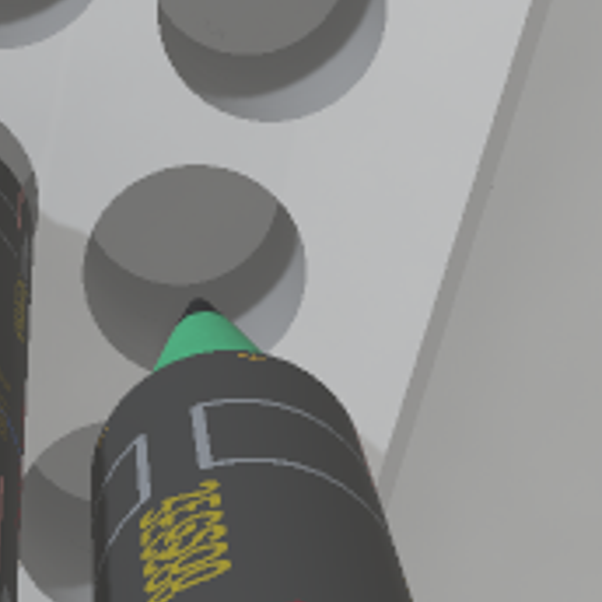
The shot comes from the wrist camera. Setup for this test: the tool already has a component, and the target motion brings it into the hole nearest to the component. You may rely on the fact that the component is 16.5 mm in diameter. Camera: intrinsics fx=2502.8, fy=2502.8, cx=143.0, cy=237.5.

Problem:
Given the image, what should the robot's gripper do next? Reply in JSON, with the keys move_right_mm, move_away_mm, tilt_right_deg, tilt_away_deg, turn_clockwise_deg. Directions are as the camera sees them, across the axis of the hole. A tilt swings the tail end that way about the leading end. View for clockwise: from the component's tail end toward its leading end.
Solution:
{"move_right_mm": 0.2, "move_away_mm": -0.1, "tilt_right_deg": 0, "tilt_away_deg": 0, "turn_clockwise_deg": 0}
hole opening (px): (194, 273)
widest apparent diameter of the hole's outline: 224 px
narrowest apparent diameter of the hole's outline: 213 px
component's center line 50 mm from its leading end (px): (245, 582)
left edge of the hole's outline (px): (84, 292)
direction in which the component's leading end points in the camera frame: [-0.03, -0.27, 0.96]
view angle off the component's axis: 17.5 deg
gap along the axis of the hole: 8.8 mm
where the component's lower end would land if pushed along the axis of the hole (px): (193, 275)
